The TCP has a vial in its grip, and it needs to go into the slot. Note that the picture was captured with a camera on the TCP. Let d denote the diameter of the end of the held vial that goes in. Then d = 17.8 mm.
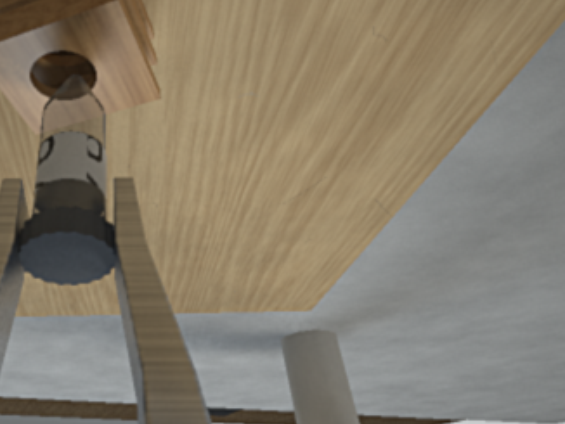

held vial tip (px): [75, 80]
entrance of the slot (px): [63, 76]
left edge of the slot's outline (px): [29, 75]
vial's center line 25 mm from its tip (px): [72, 138]
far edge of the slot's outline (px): [63, 100]
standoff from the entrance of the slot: 0 mm
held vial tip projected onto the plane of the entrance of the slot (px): [75, 79]
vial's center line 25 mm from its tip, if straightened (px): [74, 145]

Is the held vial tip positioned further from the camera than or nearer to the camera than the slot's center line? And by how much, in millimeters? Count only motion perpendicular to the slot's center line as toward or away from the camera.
further, 1 mm

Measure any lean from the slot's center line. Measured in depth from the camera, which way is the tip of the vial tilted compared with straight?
Away from the camera

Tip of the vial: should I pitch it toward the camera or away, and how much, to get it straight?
Toward, 6.2°
